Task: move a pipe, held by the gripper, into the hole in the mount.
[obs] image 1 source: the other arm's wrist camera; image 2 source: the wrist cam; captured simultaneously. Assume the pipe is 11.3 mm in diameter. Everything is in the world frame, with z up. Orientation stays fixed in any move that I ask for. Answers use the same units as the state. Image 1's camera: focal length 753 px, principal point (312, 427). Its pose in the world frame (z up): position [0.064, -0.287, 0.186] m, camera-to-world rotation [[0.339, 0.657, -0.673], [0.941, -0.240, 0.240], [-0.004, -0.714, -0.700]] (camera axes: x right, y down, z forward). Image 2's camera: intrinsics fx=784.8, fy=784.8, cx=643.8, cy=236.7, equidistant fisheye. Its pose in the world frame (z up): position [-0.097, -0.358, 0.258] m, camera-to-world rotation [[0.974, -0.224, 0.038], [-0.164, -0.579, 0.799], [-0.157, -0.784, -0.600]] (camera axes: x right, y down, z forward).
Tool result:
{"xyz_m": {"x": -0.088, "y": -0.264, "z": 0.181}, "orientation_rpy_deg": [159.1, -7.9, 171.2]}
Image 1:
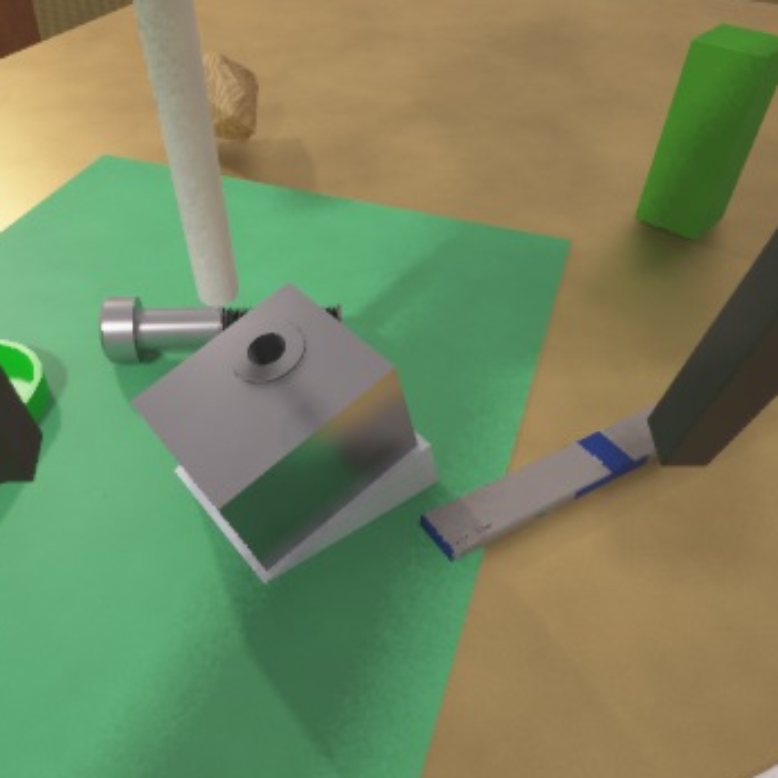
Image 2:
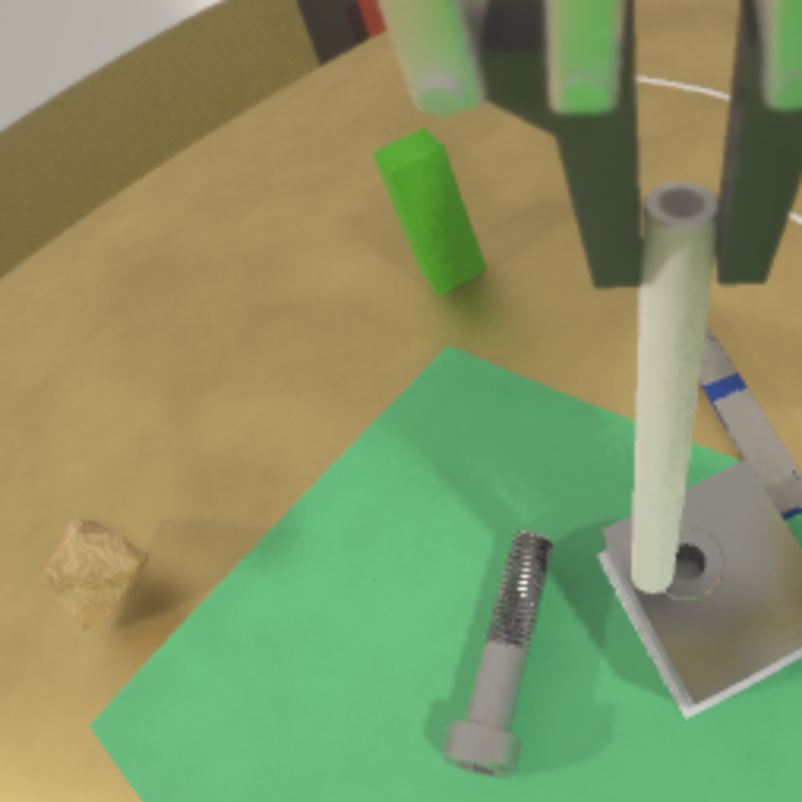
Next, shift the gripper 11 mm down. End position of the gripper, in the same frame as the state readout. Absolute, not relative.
{"x": -0.088, "y": -0.264, "z": 0.170}
